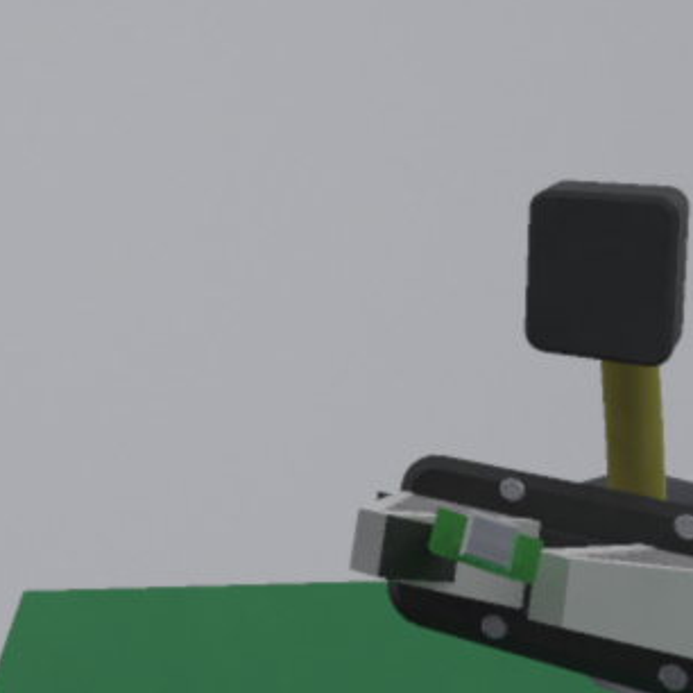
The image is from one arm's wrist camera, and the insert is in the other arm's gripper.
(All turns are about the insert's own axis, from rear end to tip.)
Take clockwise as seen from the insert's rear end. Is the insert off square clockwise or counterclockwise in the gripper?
counterclockwise
